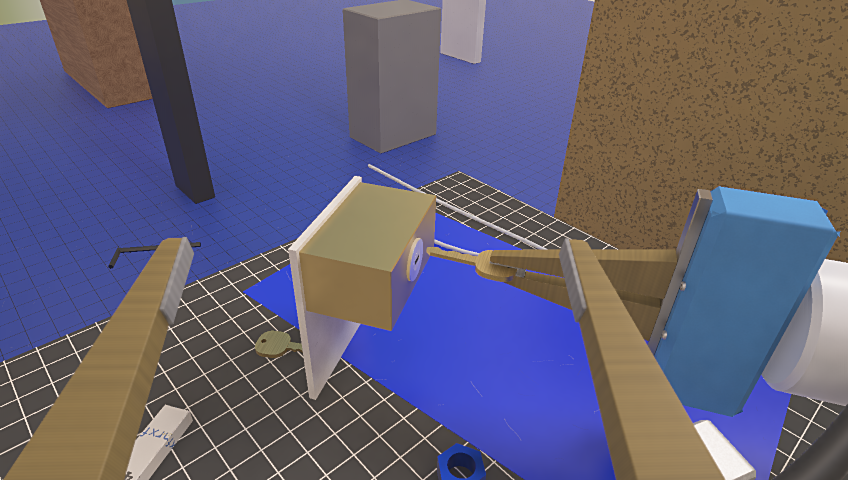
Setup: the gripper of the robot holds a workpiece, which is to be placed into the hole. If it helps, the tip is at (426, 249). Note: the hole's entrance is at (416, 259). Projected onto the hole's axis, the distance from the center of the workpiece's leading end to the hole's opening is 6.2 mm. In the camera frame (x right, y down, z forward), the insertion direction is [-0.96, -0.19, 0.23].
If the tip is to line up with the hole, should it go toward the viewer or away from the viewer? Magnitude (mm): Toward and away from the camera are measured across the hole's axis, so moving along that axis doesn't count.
Can't tell exactly from this view: probably between 0.0 mm and 12.0 mm away. I'd look again from closer, or from another side.

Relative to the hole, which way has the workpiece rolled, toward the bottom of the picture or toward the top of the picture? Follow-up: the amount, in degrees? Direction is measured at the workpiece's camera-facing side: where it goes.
Unclear from this view: somewhere between 13.0° up and 27.0° down. I'd look again from closer, or from another side.

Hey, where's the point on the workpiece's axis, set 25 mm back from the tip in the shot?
(467, 258)

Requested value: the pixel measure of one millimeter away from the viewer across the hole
0.4

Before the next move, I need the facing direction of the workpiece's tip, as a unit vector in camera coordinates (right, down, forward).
[-0.95, -0.22, 0.20]

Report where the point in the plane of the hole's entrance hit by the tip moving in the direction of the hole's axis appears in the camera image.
(416, 247)

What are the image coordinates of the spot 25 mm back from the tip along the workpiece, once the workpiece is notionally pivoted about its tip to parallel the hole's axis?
(467, 257)
